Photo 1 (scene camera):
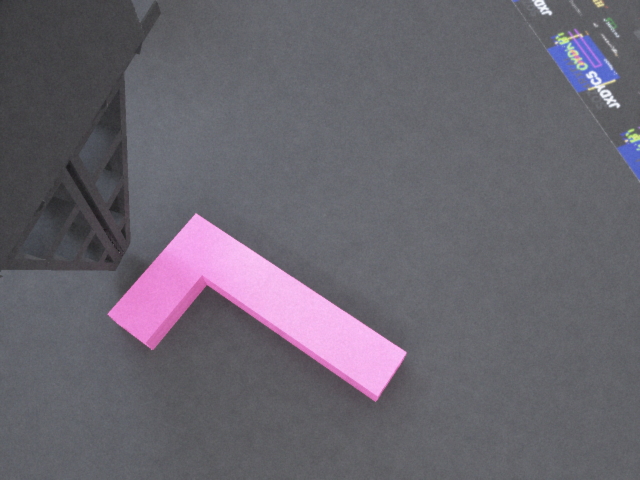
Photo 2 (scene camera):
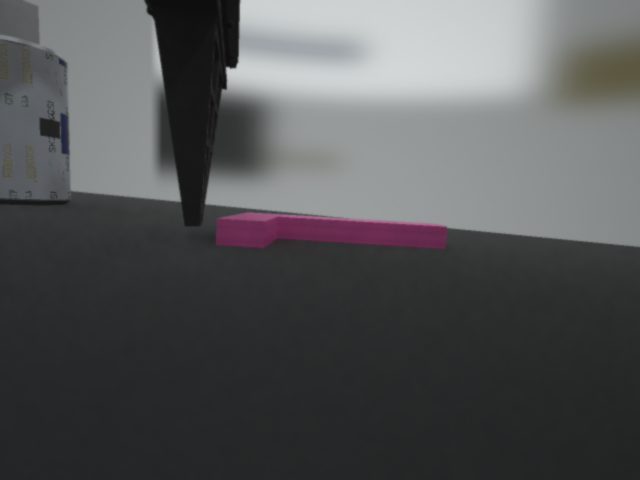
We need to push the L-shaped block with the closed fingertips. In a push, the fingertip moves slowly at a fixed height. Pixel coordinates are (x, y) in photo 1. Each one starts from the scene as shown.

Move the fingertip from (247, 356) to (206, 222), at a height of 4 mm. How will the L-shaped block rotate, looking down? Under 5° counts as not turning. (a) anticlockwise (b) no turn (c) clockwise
c

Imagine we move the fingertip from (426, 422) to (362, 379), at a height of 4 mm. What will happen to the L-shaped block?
It slides along with almost no turn.

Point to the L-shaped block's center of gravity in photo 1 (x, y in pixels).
(251, 302)

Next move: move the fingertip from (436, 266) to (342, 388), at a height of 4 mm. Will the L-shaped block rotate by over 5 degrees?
Yes.

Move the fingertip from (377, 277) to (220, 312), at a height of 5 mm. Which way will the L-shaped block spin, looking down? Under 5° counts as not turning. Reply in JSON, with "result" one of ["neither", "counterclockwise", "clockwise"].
{"result": "clockwise"}

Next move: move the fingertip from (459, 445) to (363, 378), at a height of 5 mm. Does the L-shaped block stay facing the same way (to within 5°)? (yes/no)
yes
